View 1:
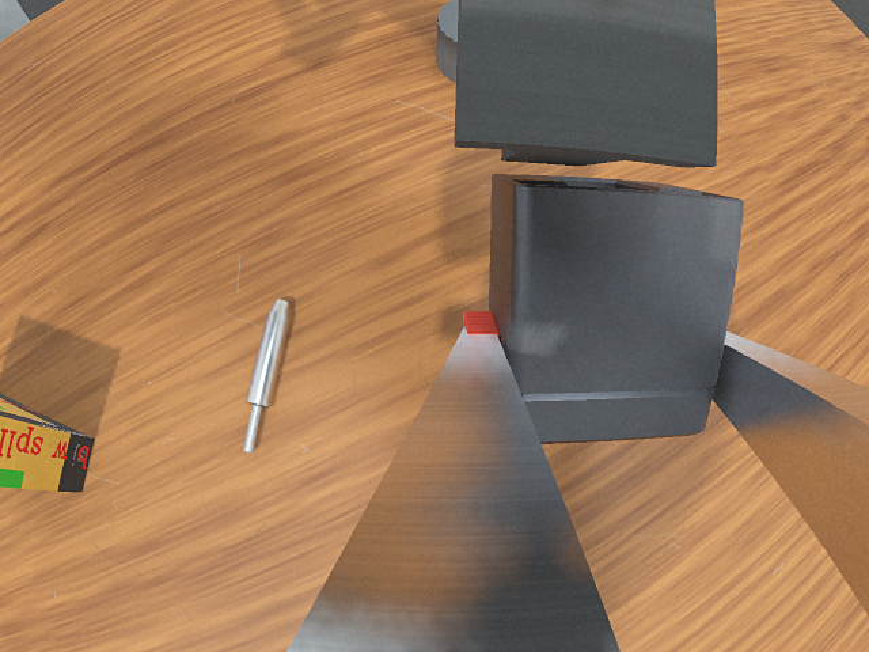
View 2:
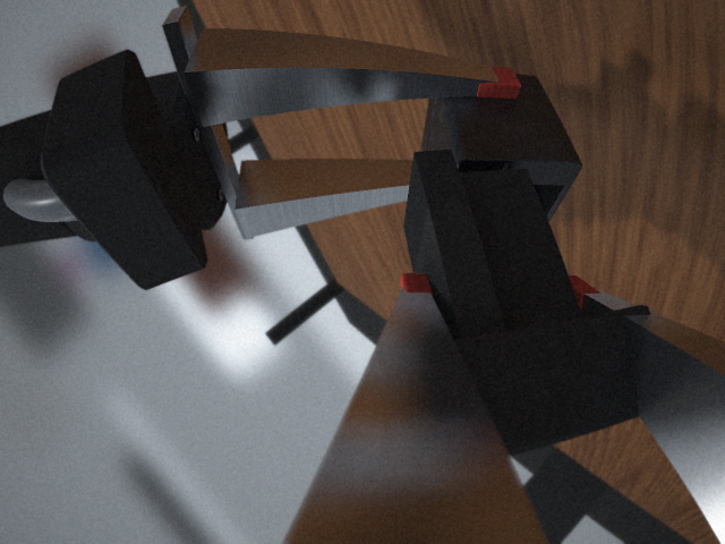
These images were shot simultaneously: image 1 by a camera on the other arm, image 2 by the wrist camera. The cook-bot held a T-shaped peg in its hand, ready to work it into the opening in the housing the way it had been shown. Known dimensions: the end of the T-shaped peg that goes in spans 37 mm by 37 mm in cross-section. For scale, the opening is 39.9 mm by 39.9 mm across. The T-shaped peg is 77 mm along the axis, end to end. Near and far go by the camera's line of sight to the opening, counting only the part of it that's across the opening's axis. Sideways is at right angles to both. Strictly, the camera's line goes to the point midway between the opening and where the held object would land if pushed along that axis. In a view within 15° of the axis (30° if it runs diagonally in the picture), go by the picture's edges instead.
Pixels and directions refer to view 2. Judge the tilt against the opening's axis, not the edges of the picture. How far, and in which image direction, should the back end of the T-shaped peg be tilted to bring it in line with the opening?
3° to the left
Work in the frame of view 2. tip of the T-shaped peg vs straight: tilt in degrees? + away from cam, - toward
-3°
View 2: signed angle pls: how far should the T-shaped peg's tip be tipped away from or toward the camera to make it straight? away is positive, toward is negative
+3°
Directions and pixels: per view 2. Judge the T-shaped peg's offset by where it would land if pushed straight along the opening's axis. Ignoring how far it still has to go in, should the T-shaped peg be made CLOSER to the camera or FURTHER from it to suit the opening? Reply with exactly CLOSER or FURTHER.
FURTHER
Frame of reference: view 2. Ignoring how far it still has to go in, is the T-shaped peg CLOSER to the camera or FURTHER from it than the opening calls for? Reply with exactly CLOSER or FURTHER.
CLOSER
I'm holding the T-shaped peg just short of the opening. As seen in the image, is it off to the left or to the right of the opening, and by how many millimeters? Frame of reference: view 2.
To the left, 12.1 mm
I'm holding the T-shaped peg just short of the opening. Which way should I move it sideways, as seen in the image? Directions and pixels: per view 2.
Right.
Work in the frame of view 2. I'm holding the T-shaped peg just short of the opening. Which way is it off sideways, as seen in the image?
Left.
